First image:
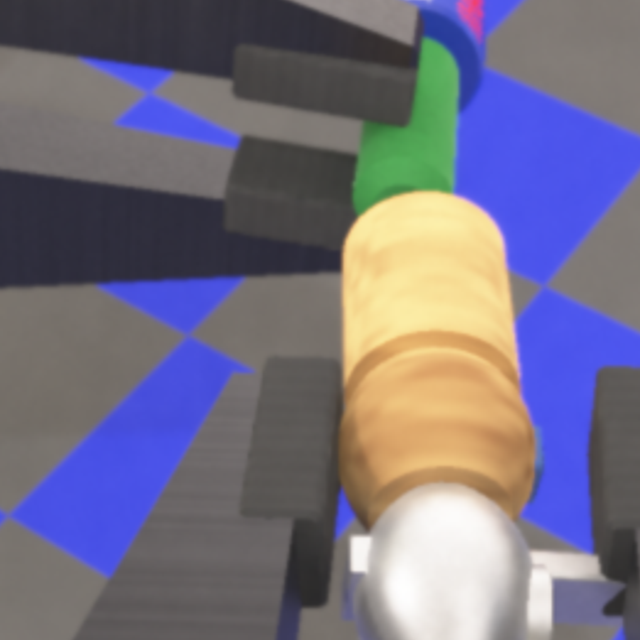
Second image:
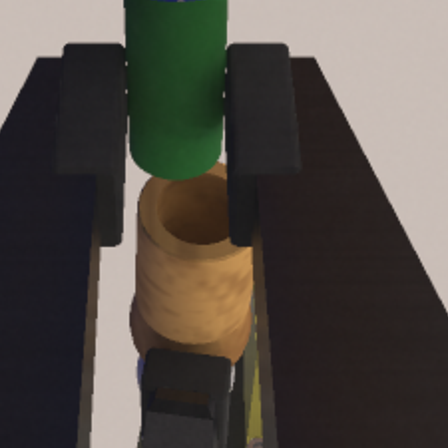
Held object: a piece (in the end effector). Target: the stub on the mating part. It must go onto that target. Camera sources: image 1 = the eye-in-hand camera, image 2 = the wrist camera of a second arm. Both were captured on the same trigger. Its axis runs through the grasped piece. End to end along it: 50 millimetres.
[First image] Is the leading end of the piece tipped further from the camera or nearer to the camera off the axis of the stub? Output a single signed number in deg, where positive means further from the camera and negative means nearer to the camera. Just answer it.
-3
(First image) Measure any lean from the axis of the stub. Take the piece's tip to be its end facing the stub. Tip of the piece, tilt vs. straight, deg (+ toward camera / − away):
3°
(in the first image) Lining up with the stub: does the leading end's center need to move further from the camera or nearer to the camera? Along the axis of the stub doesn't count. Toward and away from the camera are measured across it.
Further
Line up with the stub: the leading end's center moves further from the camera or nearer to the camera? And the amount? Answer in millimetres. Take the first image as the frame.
2.9 mm further
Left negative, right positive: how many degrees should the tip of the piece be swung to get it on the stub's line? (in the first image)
5°
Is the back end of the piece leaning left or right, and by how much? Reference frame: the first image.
Right, 5°
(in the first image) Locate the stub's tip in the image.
[402, 211]
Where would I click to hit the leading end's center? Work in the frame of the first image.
[423, 255]
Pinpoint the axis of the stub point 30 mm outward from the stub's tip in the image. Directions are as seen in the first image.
[386, 404]
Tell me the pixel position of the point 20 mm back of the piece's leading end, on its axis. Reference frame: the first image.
[433, 400]
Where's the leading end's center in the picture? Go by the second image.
[200, 207]
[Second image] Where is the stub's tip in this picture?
[175, 157]
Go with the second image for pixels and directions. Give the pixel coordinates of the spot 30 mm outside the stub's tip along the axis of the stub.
[175, 313]
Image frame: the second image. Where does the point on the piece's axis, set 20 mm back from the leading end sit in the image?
[192, 294]
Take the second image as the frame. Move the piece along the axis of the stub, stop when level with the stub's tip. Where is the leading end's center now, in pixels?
[202, 143]
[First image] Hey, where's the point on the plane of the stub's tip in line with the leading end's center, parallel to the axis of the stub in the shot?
[428, 189]
